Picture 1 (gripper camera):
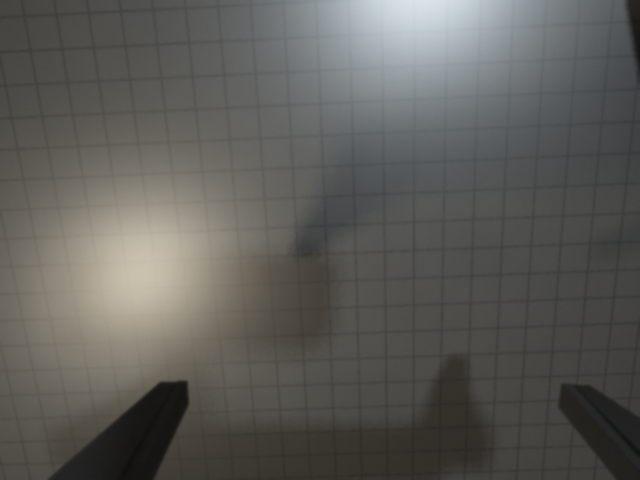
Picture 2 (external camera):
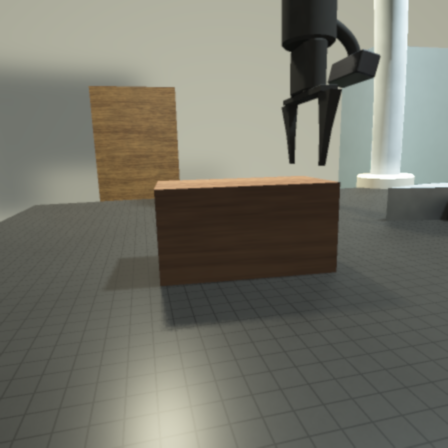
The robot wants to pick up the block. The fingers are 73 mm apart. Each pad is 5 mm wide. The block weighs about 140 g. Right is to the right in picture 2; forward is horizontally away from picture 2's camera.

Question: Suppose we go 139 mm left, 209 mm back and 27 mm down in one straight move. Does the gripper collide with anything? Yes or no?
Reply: Yes
